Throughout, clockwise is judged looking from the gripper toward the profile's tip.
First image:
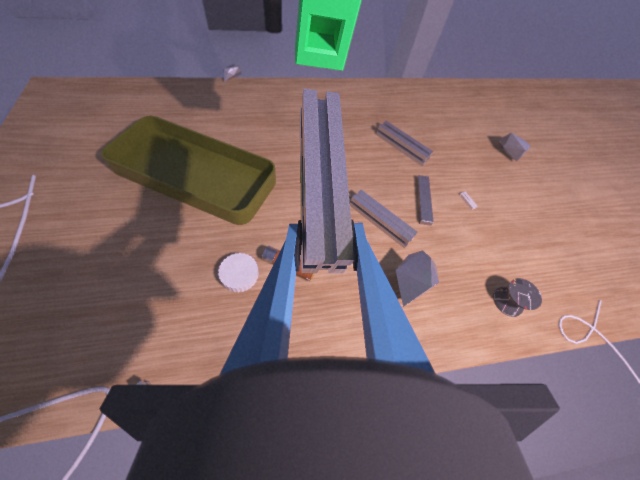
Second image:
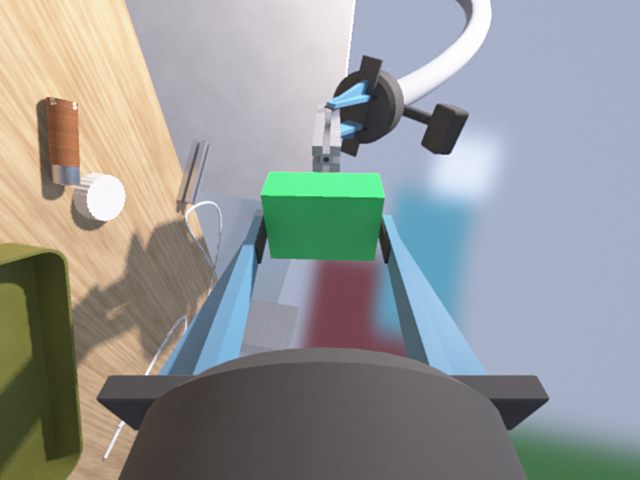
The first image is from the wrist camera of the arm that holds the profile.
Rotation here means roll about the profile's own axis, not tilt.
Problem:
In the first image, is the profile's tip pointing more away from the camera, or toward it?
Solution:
Away
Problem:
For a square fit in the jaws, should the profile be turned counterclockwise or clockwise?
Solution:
Counterclockwise
